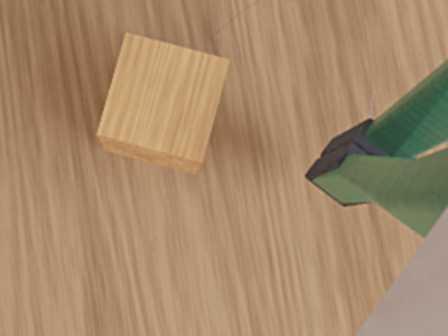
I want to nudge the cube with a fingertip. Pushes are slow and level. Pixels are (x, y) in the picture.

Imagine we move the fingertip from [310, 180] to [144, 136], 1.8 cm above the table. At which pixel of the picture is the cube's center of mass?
[162, 108]

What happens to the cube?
It slides, and turns clockwise by about 45° (seen from above).
